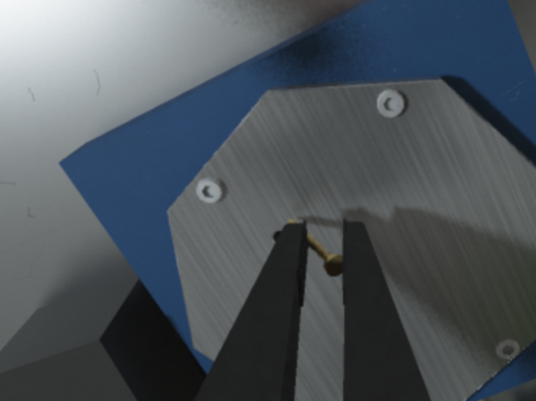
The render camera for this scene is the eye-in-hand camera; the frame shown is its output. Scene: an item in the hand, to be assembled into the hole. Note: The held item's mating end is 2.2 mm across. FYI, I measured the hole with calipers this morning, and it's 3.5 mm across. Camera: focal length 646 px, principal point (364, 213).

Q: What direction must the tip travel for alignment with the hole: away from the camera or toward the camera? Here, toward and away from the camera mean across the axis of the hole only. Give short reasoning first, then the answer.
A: Tip at (288, 219), hole at (279, 238)
Gap along the axis ≈ 2.3 mm
Pushed straight in, it lands at (289, 215)
Its miss has a component of 24.2 px toward the camera
Scale that way ≈ 3.72 px/mm
Offset = 24.2 / 3.72 = 6.5 mm
Final answer: Away
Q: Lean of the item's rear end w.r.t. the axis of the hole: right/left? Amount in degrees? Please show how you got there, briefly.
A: Tip at (288, 219)
20 mm back along its center line: (323, 253)
If it were straight, that would be at (279, 256)
The difference has a component of 41.8 px right
At about 4.71 px/mm, that's 41.8 / 4.71 = 8.9 mm
Its rear end leans asin(8.9 / 20) = 26° that way, so its tip points left
Final answer: Right, 26 degrees
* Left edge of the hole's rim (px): (273, 236)
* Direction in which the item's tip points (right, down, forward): [-0.47, -0.36, 0.81]
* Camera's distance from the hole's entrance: 16.1 cm
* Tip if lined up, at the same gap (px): (278, 242)
